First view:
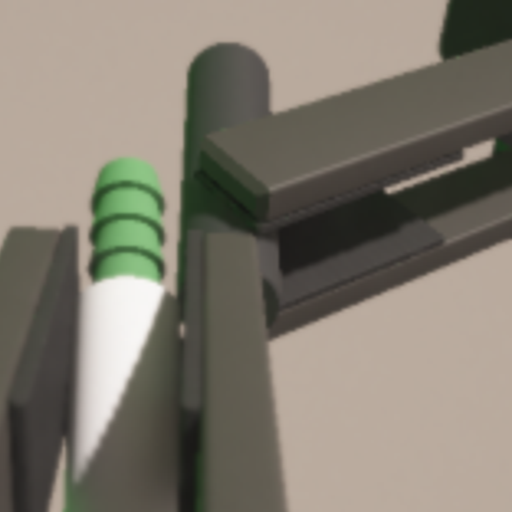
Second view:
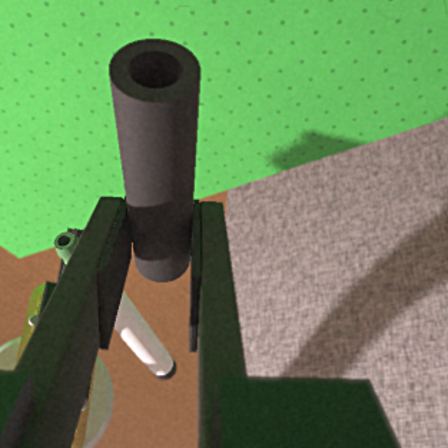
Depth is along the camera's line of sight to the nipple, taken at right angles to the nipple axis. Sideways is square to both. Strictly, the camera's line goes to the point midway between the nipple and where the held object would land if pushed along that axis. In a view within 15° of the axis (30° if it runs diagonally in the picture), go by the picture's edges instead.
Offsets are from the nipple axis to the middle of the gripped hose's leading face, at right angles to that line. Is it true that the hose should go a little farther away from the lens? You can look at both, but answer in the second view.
Yes

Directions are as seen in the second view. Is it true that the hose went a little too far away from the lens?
No

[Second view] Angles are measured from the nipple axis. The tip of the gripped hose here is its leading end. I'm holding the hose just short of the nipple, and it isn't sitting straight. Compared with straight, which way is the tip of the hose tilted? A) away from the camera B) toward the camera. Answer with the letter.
A

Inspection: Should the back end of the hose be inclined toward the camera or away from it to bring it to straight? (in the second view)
The back end should be inclined 11° away from the camera.

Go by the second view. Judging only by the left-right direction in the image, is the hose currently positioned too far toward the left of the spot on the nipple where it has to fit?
No

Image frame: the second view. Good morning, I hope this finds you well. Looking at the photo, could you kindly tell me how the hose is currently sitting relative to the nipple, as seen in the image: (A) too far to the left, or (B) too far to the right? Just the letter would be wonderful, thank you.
B

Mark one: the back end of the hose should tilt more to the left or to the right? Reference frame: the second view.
left

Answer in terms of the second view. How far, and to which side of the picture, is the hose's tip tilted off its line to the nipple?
11° to the left
